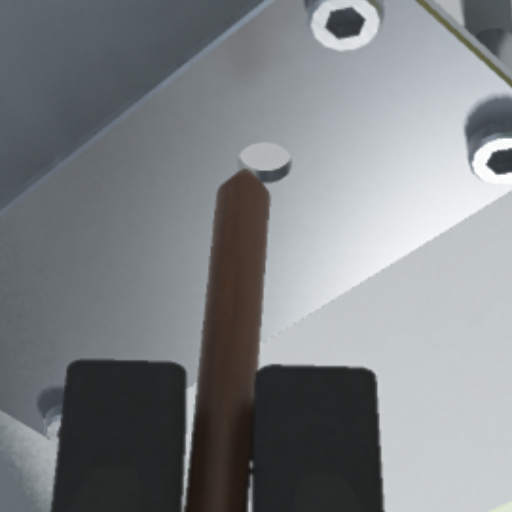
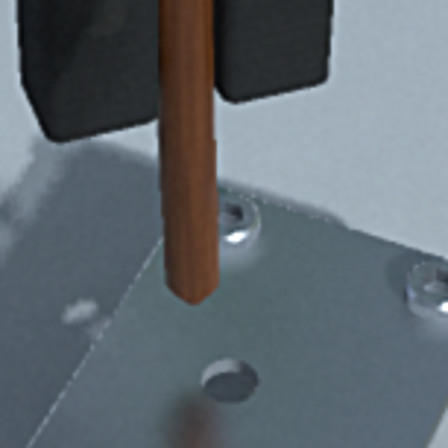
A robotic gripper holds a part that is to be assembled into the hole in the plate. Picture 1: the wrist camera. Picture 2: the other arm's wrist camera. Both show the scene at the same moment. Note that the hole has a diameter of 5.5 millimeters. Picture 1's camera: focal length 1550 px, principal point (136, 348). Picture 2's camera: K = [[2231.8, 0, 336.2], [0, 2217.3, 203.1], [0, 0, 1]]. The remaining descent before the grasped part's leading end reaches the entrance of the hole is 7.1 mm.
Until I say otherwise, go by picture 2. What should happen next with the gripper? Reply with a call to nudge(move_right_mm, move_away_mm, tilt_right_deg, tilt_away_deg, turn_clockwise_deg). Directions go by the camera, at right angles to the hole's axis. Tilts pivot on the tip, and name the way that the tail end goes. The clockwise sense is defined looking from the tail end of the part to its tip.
nudge(3.4, -4.0, 1, 1, 0)

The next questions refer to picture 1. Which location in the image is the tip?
(245, 174)

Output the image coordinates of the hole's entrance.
(264, 163)

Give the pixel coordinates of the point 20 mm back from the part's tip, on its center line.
(231, 335)

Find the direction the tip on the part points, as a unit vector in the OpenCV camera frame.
[0.10, -0.76, 0.64]

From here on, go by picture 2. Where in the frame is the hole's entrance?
(230, 381)

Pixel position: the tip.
(193, 300)

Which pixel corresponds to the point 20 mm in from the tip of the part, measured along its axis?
(187, 151)

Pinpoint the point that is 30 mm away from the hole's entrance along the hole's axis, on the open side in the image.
(231, 157)

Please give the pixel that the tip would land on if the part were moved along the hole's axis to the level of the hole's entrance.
(194, 349)

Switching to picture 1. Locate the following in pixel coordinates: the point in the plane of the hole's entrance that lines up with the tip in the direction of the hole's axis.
(247, 124)

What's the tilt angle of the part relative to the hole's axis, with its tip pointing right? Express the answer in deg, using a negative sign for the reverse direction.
+1
